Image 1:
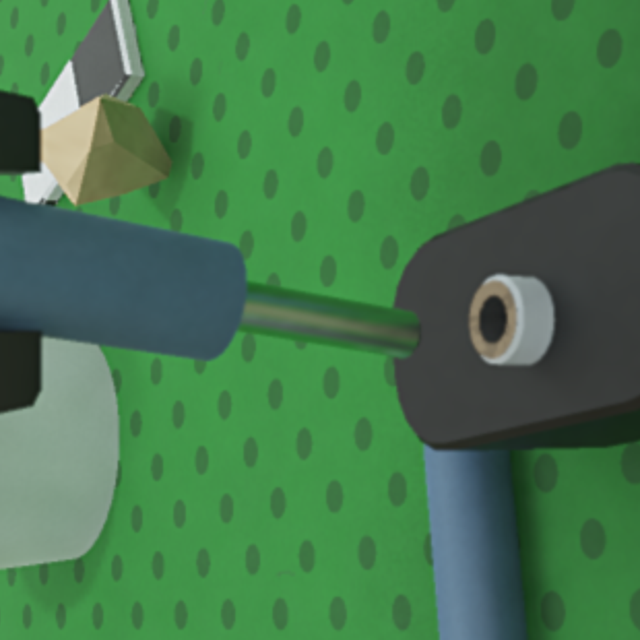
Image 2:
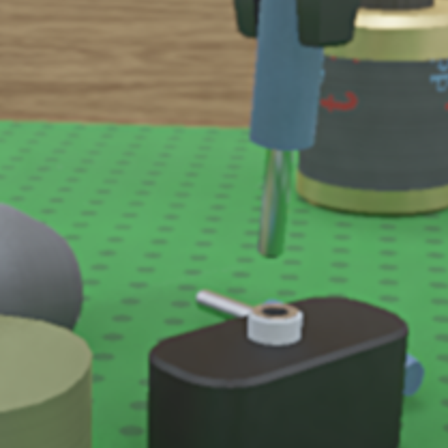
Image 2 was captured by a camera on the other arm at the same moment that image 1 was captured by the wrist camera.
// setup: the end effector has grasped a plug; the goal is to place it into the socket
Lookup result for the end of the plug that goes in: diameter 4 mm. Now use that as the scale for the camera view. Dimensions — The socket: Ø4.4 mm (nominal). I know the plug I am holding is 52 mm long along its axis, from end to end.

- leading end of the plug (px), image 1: (411, 335)
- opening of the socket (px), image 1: (493, 319)
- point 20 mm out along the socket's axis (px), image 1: (288, 309)
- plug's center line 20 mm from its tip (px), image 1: (191, 297)
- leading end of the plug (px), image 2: (269, 254)
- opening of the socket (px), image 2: (275, 311)
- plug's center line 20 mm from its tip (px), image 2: (282, 126)
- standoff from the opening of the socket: 8.5 mm
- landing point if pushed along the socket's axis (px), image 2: (267, 308)
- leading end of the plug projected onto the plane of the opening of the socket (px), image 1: (494, 338)

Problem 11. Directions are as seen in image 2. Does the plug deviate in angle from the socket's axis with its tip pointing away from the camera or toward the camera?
away

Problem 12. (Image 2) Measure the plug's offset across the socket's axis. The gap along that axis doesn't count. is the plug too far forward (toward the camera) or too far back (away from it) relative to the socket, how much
too far back, 1.3 mm

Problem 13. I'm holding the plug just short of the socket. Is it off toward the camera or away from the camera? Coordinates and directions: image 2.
It's off away from the camera.

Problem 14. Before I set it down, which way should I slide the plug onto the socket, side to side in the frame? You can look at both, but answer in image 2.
Right

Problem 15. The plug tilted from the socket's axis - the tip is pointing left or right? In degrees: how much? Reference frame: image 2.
left, 3°
